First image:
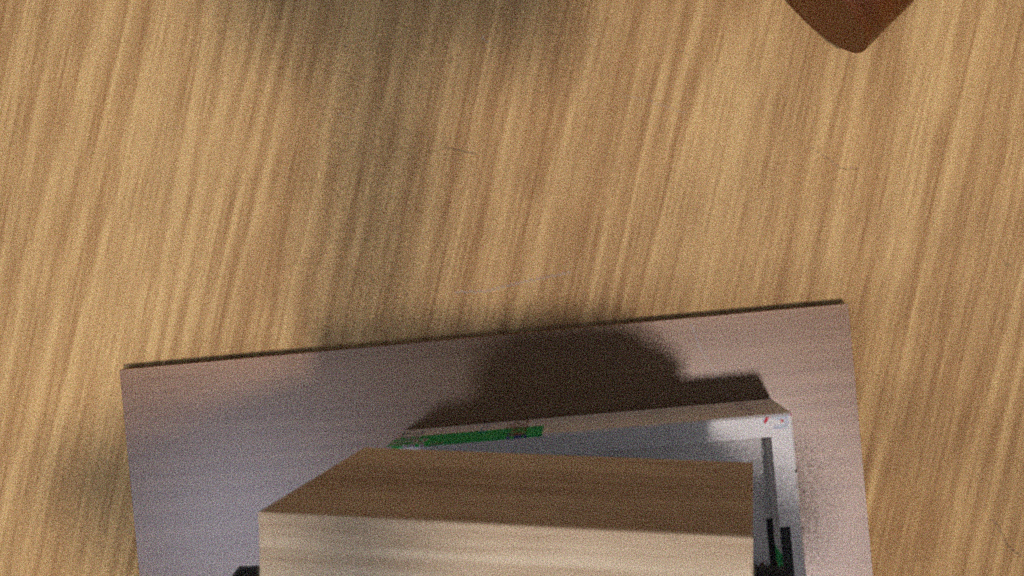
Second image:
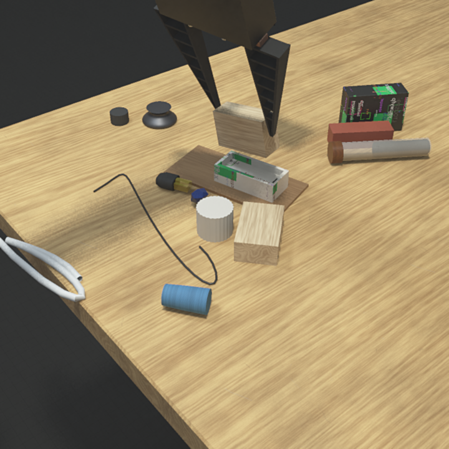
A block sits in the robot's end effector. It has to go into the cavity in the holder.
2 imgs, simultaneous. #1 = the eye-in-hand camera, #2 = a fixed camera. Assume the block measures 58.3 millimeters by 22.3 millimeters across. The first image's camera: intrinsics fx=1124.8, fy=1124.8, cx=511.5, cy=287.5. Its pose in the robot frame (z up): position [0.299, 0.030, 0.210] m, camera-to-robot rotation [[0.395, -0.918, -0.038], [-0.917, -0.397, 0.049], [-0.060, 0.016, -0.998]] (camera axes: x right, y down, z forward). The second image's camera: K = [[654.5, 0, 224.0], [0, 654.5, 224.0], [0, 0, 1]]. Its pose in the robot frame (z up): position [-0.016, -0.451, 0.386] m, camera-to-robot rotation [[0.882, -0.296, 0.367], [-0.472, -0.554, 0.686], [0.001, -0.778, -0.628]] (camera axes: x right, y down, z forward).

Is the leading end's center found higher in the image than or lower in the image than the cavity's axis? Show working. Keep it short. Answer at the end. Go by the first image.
Leading end at (552, 528), cavity at (595, 524)
Gap along the axis ≈ 19.7 mm
Pushed straight in, it lands at (555, 501)
Its miss has a component of 22.4 px toward the top of the picture
Scale that way ≈ 6.0 px/mm
Offset = 22.4 / 6.0 = 3.7 mm
So: higher
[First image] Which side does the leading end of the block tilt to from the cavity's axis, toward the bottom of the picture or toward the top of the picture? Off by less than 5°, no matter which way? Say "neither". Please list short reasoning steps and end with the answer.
Leading end at (552, 528)
20 mm back along its center line: (525, 570)
If it were straight, that would be at (548, 563)
The difference has a component of 7.8 px toward the bottom of the picture
At about 7.6 px/mm, that's 7.8 / 7.6 = 1.0 mm
Its back end leans asin(1.0 / 20) = 3° that way, so its leading end points toward the top of the picture
So: neither
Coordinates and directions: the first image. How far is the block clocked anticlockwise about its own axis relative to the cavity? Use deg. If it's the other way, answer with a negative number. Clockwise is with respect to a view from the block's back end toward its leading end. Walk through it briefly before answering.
Across its leading end, its midline runs from (365, 518) to (752, 539)
Matched to the cavity, that would run from (366, 536) to (751, 520)
So it's rolled about 5° clockwise
So: -5
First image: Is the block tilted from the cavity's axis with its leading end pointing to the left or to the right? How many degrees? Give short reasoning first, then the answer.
Leading end at (552, 528)
20 mm back along its center line: (525, 570)
If it were straight, that would be at (548, 563)
The difference has a component of 22.8 px to the left
At about 7.62 px/mm, that's 22.8 / 7.62 = 3.0 mm
Its back end leans asin(3.0 / 20) = 9° that way, so its leading end points to the right
So: right, 9°
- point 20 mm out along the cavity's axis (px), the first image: (597, 554)
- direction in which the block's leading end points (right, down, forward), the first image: [0.21, -0.07, 0.98]
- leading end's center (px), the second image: (248, 146)
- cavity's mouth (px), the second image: (251, 167)
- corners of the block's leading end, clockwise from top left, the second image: (218, 145), (232, 135), (279, 147), (266, 158)
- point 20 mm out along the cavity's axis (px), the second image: (251, 150)
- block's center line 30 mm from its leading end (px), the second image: (244, 118)
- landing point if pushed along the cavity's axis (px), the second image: (248, 163)
